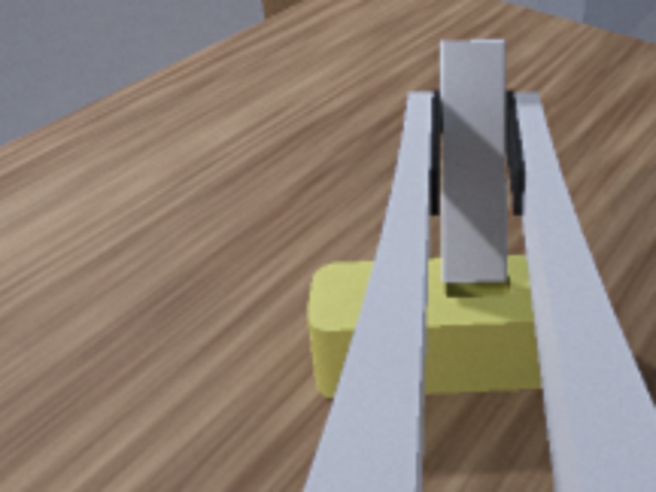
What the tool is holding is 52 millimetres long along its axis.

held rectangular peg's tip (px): (474, 277)
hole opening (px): (478, 285)
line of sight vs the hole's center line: 44°
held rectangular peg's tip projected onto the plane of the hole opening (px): (474, 286)
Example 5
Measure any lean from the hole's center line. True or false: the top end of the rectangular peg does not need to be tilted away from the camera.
True
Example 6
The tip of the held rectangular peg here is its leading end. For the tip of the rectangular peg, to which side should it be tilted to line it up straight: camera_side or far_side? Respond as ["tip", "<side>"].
["tip", "far_side"]
